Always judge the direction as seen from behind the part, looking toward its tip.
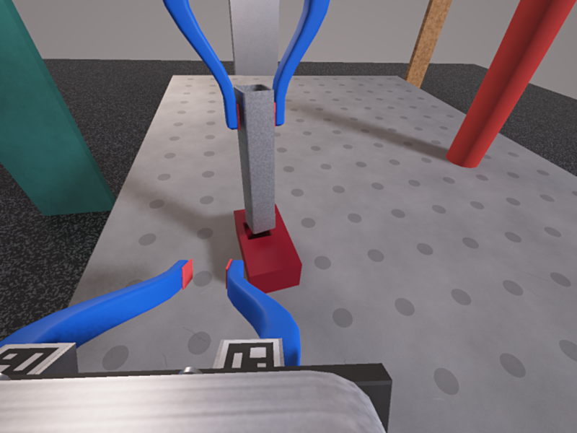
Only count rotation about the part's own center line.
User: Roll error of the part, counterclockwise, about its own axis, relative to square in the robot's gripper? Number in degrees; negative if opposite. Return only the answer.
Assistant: 9
